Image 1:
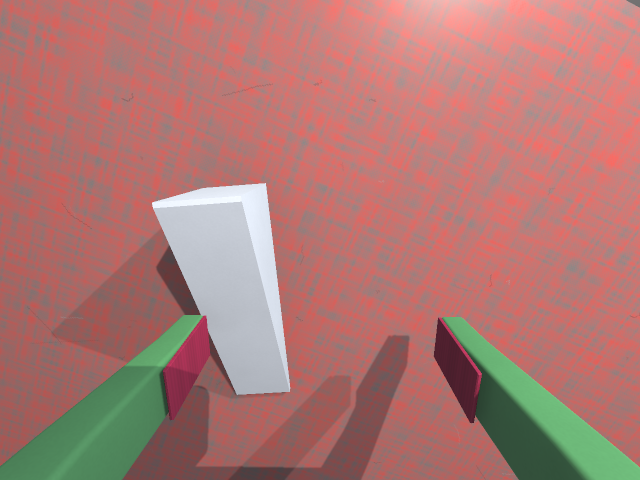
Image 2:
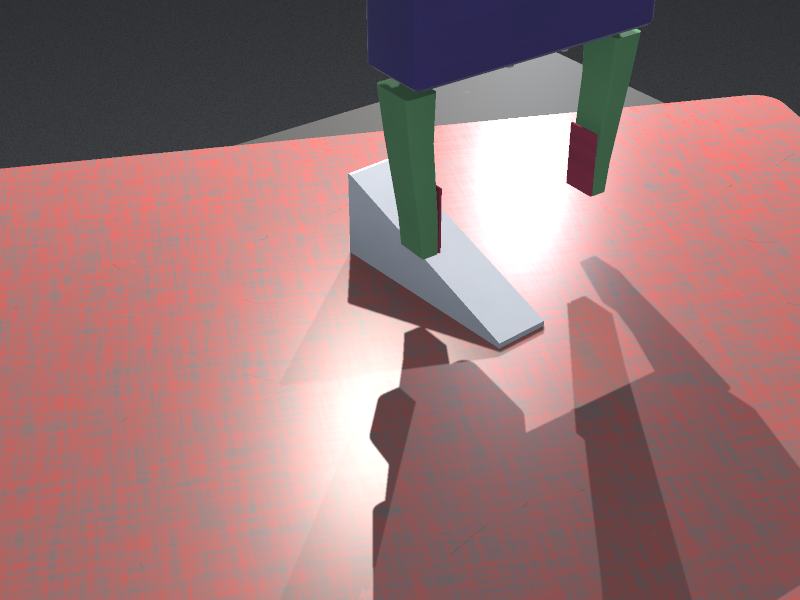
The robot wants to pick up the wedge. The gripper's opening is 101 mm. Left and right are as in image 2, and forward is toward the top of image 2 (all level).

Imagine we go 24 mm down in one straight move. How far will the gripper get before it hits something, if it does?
About 3 mm
